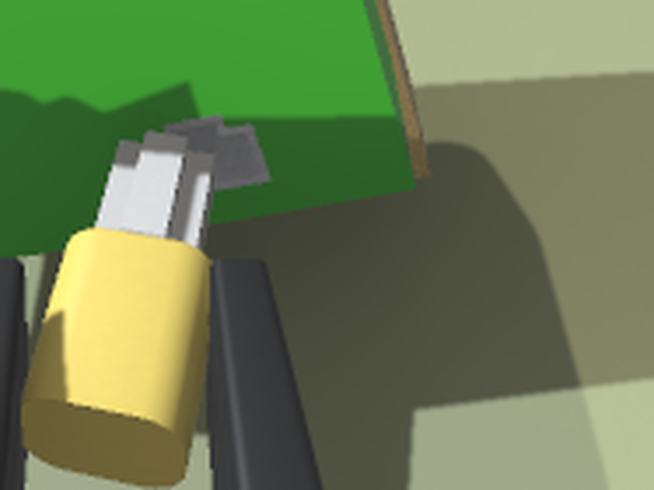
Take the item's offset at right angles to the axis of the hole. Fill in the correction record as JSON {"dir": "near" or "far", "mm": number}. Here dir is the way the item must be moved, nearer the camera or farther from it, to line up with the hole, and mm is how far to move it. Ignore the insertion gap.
{"dir": "far", "mm": 1.7}

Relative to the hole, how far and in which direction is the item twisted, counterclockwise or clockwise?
It's twisted 18° clockwise.

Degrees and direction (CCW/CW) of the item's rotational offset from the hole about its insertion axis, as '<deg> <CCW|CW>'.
18 CW

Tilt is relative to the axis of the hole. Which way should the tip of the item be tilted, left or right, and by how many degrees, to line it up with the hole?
Left, 7 degrees

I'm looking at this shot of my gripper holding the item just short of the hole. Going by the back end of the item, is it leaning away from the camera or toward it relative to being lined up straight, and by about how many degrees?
Away from the camera, 7°

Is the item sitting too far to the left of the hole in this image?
Yes
